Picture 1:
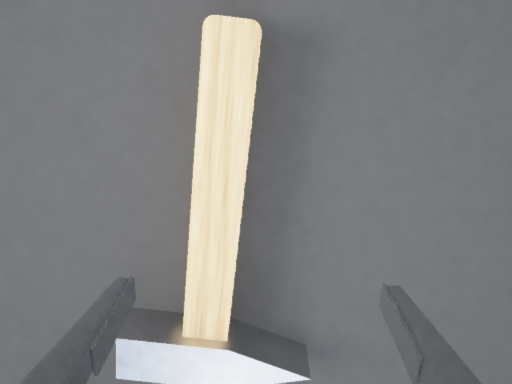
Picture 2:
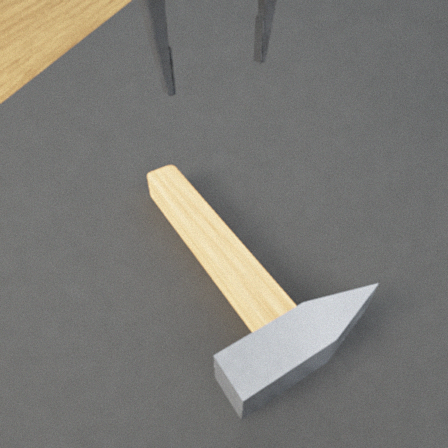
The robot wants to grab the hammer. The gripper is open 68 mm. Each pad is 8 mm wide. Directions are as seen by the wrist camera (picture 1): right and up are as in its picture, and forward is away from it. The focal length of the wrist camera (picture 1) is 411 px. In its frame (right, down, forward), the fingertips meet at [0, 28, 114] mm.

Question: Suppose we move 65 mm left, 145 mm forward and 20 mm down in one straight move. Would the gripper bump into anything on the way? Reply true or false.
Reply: true

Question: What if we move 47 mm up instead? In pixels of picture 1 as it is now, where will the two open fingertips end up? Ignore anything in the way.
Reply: [135, 119] and [380, 125]

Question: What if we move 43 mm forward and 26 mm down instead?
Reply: [168, 330] and [346, 336]
